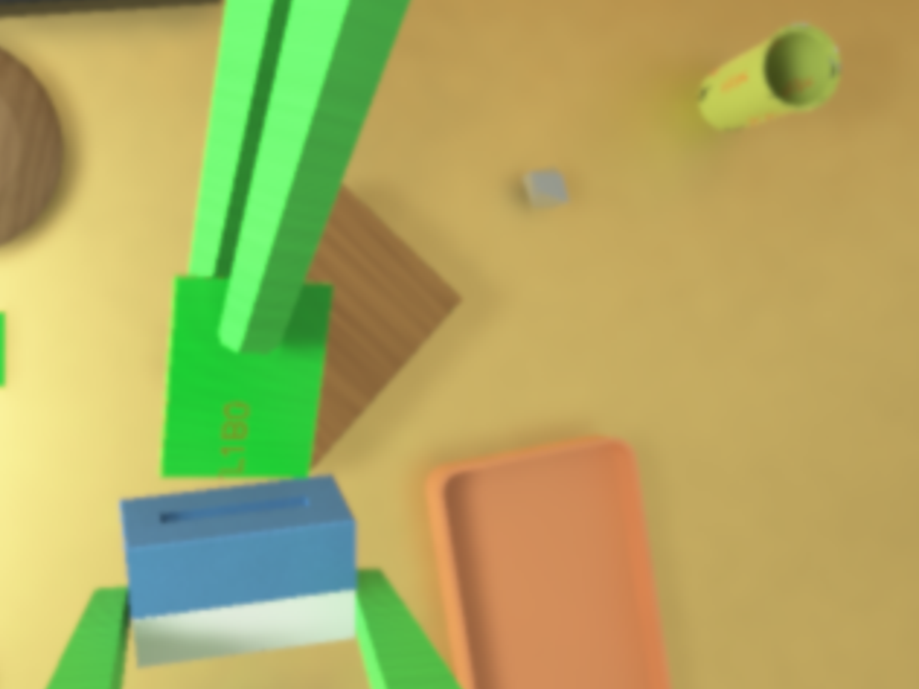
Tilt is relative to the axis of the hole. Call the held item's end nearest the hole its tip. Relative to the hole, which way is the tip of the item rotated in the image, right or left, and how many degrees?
Left, 8 degrees
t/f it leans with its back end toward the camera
false
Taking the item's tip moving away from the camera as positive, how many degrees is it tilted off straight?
-7°
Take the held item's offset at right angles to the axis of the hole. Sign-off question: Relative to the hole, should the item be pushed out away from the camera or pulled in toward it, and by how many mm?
Out away from the camera, 3 mm
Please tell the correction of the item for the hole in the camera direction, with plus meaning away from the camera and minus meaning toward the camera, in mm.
+3 mm
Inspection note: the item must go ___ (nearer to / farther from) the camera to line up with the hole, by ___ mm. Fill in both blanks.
Farther from, 3 mm
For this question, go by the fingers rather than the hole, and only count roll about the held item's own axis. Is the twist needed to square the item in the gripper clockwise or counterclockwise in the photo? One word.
counterclockwise
